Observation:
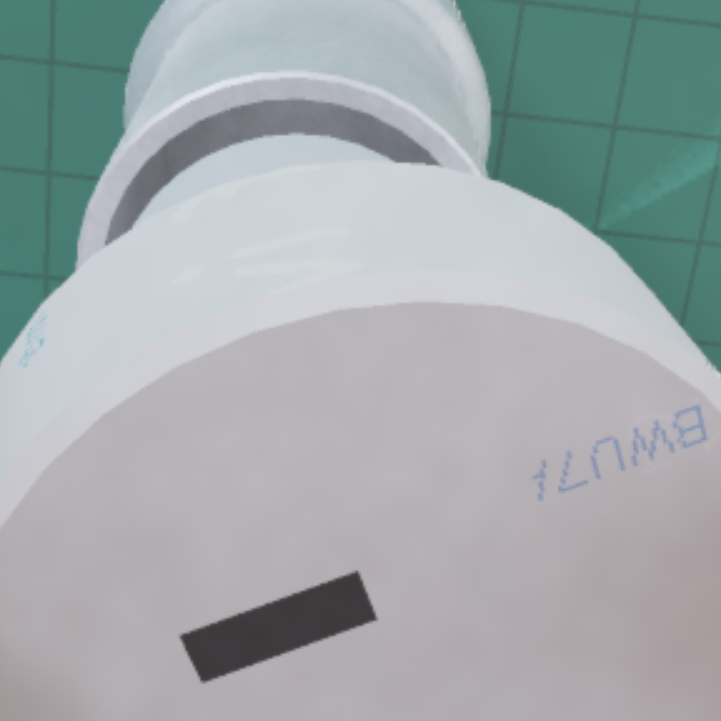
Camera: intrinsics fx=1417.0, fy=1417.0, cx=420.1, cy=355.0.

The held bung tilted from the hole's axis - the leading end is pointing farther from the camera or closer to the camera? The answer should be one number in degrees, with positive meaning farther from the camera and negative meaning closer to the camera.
-2
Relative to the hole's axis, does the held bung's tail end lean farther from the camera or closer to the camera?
Farther
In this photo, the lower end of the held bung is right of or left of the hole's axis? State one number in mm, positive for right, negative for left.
0
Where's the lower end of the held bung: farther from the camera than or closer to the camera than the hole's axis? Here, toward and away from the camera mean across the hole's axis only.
Closer
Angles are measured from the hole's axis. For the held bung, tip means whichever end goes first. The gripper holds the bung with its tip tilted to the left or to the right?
The tip is tilted to the left.
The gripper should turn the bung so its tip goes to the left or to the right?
So the tip goes to the right.
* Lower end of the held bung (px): (293, 304)
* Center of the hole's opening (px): (295, 288)
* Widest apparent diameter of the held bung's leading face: 353 px
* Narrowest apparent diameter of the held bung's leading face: 318 px
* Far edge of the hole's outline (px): (281, 457)
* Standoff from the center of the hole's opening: 6 mm
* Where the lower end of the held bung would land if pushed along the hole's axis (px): (295, 276)
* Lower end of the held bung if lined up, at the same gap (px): (293, 316)
